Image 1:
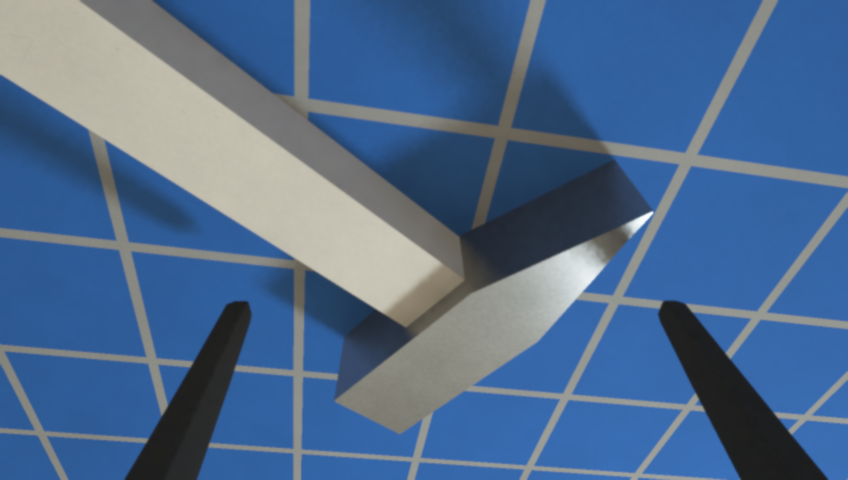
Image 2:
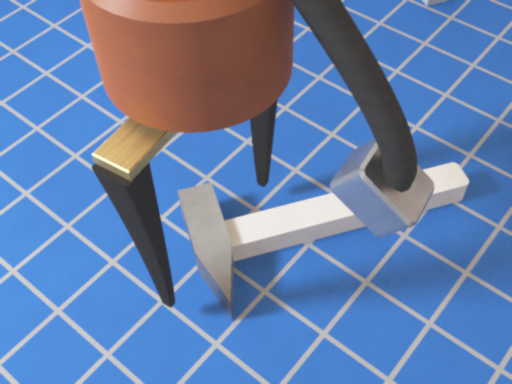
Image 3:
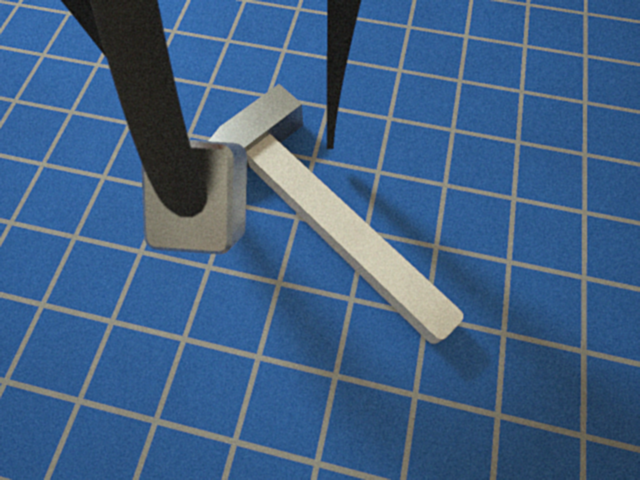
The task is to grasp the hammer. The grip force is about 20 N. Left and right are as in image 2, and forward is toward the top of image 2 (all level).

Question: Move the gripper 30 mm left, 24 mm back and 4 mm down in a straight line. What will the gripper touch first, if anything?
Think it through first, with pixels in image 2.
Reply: Path of the gripper's tip: [219, 239] to [164, 279]
Height above the table: 15 mm to 11 mm
After 30 mm, a finger hits the hammer at [217, 201].
Answer: The hammer
